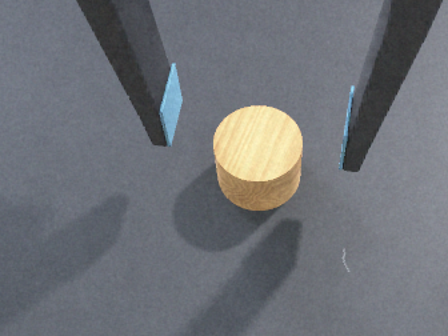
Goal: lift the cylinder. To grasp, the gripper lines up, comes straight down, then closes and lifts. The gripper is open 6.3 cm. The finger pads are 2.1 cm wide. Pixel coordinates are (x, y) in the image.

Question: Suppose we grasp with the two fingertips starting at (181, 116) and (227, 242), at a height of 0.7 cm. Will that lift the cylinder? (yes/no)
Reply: no
